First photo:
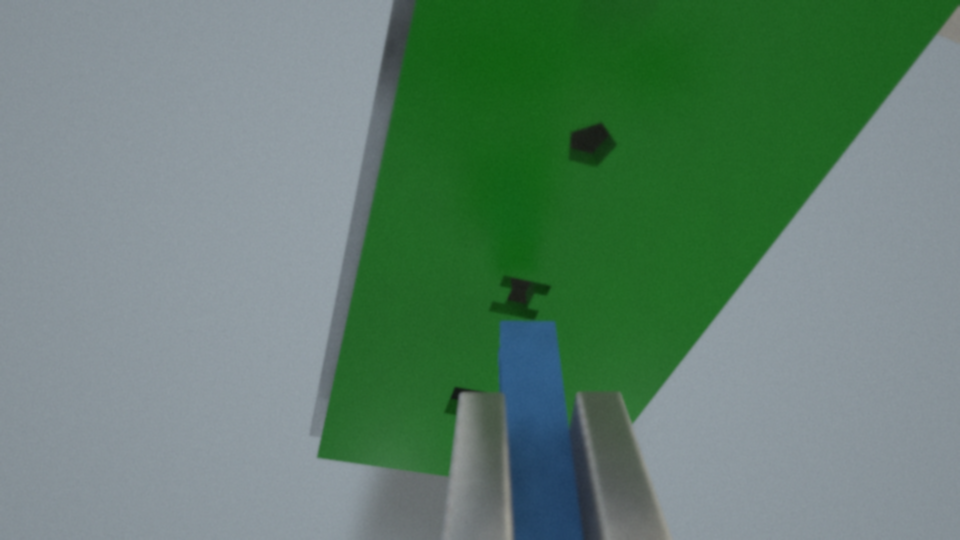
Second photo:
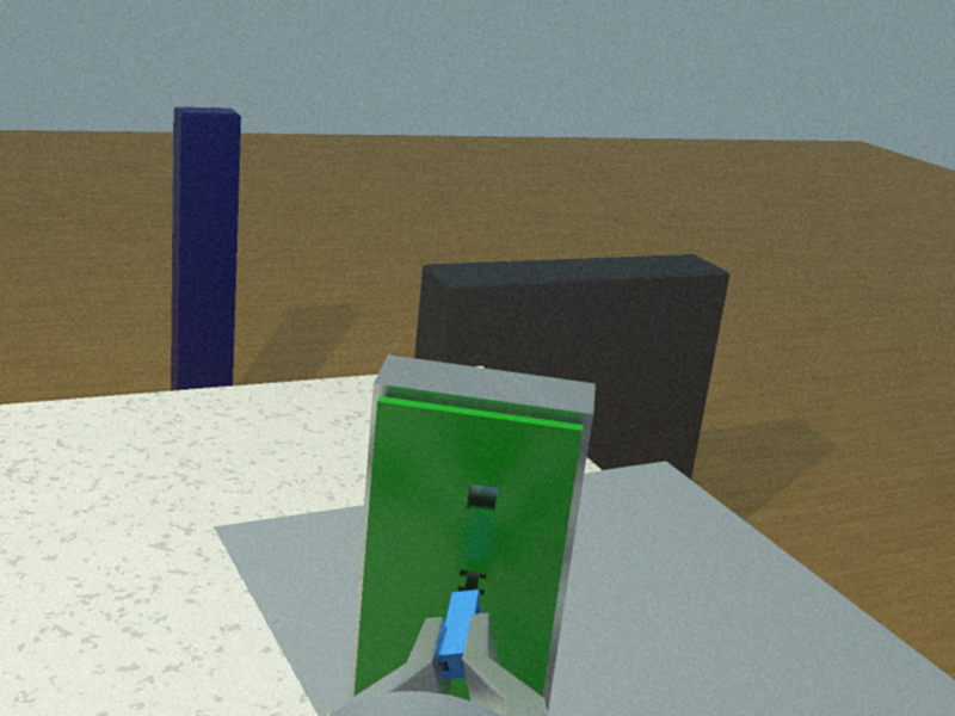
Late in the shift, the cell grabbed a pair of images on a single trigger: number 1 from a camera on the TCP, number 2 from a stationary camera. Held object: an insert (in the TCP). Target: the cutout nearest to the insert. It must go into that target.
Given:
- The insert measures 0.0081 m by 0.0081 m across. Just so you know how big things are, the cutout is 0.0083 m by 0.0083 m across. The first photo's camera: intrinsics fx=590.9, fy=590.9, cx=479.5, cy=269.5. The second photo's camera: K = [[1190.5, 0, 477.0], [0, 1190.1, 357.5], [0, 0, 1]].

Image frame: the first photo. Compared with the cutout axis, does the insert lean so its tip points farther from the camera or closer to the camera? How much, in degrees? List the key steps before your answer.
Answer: If it were straight, the insert would be seen about 47° from end-on
It's seen about 48° from end-on
Its rear end leans 48 - 47 = 1° farther from the camera, so its tip points closer to the camera
Final answer: 1 deg closer

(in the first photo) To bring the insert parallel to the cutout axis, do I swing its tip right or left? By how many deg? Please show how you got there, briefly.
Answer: Tip at (525, 339)
20 mm back along its center line: (534, 457)
If it were straight, that would be at (537, 455)
The difference has a component of 3.2 px left
At about 7.88 px/mm, that's 3.2 / 7.88 = 0.4 mm
Its rear end leans asin(0.4 / 20) = 1° that way, so its tip points right
Final answer: 1 deg left

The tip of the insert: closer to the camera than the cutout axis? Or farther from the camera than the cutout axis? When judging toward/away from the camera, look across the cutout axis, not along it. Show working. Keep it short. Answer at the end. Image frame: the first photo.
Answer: The first photo: tip at (525, 339), cutout at (519, 298)
The second photo: tip at (467, 602), cutout at (471, 583)
Let g be the gap along the axis, d the offset away from the first photo's camera, and s the offset to the right in the first photo
s ≈ 0.3 mm
In the first photo it looks 6.3 mm out along the axis: 0.69 g + 0.73 d = 6.3
In the second photo it looks 6.0 mm out along the axis: 0.53 g - 0.74 d + 0.41 s = 6.0
Solving: g = 10.0 mm, d = -0.8 mm
Final answer: closer

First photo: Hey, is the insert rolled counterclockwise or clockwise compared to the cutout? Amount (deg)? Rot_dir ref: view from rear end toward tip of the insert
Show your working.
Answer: Across its tip, its midline runs from (499, 339) to (552, 339)
Matched to the cutout, that would run from (500, 334) to (550, 344)
So it's rolled about 16° counterclockwise
Final answer: 16 deg counterclockwise
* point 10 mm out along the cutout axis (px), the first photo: (524, 343)
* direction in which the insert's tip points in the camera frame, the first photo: [0.00, -0.66, 0.75]
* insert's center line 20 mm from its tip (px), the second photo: (460, 639)
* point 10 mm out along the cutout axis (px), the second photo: (468, 600)
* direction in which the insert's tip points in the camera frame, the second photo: [0.10, -0.33, 0.94]
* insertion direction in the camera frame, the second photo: [0.11, -0.35, 0.93]
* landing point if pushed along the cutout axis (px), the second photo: (471, 585)
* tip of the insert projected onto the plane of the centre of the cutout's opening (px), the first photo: (521, 294)
